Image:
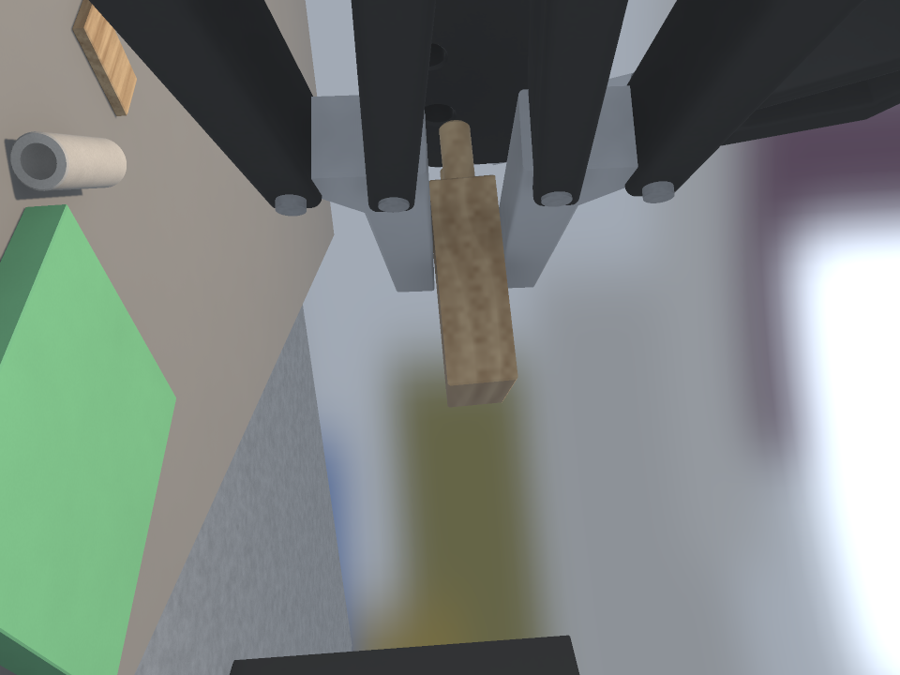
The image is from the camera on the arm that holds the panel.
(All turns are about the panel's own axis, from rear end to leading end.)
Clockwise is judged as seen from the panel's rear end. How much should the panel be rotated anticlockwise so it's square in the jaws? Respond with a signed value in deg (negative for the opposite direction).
0

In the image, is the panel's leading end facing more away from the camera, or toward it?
away
